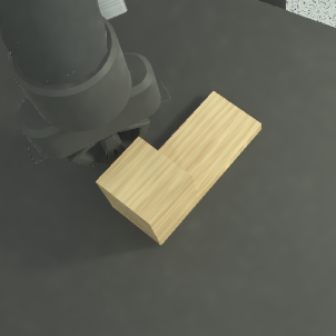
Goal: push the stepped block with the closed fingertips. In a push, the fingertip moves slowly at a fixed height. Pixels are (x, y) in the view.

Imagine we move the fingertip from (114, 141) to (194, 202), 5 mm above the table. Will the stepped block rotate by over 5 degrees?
Yes.
